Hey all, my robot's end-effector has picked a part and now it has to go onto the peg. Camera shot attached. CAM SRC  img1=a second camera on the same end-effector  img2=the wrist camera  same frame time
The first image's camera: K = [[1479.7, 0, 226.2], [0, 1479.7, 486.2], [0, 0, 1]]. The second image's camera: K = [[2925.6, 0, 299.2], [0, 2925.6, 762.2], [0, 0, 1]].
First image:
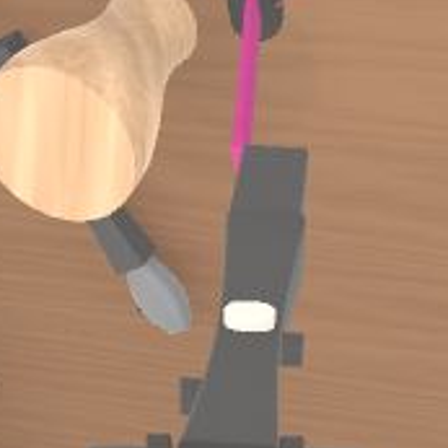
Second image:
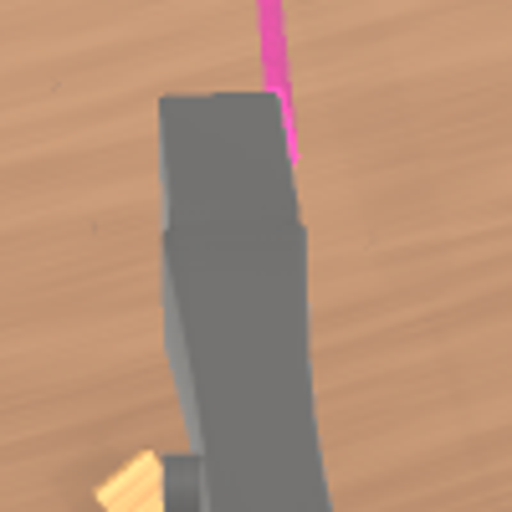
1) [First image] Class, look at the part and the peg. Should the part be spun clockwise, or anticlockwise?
anticlockwise

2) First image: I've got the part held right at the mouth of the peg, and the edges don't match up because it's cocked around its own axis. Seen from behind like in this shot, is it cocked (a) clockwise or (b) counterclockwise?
a

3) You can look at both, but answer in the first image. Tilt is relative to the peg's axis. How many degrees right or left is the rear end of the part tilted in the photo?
2.8° left.

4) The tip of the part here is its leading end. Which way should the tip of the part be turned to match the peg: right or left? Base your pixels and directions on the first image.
Left

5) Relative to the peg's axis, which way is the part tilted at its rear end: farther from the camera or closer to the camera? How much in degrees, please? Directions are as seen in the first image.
closer, 6.5°

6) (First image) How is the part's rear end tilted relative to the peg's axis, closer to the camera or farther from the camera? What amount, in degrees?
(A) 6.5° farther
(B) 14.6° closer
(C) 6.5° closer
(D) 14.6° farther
C

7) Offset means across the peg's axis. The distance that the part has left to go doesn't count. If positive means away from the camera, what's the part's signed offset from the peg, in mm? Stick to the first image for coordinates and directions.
-0.9 mm
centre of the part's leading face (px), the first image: (273, 193)
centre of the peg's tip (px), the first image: (240, 165)
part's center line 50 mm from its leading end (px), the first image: (237, 422)
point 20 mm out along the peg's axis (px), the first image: (232, 256)
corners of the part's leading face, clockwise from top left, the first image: (242, 143), (309, 147), (303, 241), (239, 236)
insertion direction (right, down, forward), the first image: [0.05, -0.68, 0.73]
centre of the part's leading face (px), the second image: (219, 177)
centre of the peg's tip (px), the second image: (282, 126)
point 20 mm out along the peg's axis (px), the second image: (293, 239)
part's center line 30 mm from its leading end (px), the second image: (252, 421)
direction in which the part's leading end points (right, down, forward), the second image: [-0.08, -0.63, 0.78]
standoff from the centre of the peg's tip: 7.3 mm
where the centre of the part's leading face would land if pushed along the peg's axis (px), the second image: (218, 138)
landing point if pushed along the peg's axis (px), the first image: (275, 161)
